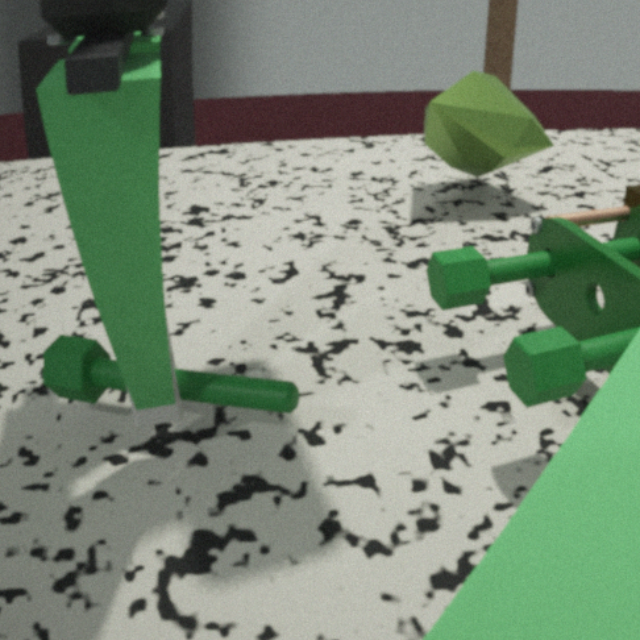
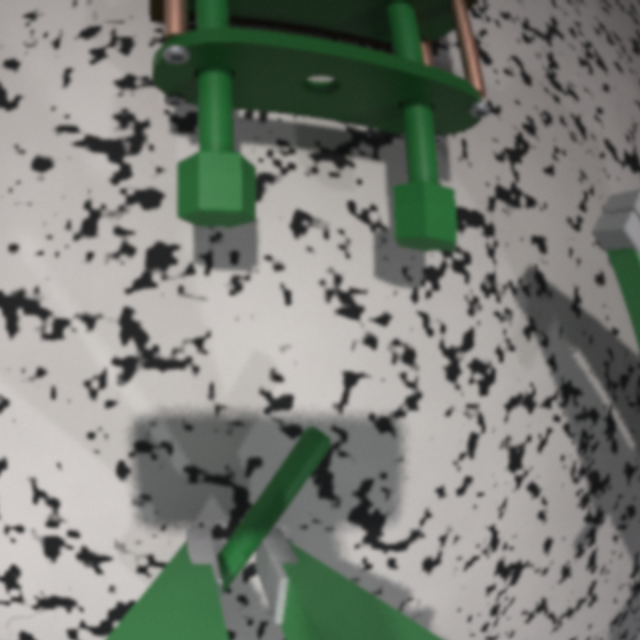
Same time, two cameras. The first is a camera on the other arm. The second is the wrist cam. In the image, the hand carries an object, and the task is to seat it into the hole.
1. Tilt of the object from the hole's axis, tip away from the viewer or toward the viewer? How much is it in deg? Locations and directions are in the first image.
Toward, 27°
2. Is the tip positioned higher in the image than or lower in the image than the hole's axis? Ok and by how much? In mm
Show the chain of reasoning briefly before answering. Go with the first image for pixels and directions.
Tip at (296, 397), hole at (594, 298)
Gap along the axis ≈ 86.4 mm
Pushed straight in, it lands at (596, 333)
Its miss has a component of 35.1 px toward the bottom of the picture
Scale that way ≈ 3.48 px/mm
Offset = 35.1 / 3.48 = 10.1 mm
Final answer: Lower, 10.1 mm
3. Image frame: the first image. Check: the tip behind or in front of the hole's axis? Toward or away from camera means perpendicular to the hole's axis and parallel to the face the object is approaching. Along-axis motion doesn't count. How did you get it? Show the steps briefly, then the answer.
The first image: tip at (296, 397), hole at (594, 298)
The second image: tip at (322, 431), hole at (321, 86)
Let g be the gap along the axis, d the offset away from the first image's camera, and s the offset downward in the first image
s ≈ 10.1 mm
In the first image it looks 74.4 mm out along the axis: 0.85 g + 0.53 d - 0.02 s = 74.4
In the second image it looks 0.0 mm across the axis (right is positive): -0.97 d + 0.26 s = 0.0
Solving: g = 86.1 mm, d = 2.7 mm
Final answer: Behind
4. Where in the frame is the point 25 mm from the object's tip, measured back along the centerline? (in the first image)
(204, 387)
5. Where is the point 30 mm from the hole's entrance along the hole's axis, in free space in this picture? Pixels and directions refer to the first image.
(499, 317)
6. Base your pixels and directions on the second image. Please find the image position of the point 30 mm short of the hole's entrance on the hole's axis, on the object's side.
(328, 196)
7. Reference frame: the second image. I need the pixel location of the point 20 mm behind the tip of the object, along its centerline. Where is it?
(278, 495)
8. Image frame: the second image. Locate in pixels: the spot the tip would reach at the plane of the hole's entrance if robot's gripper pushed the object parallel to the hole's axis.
(323, 104)
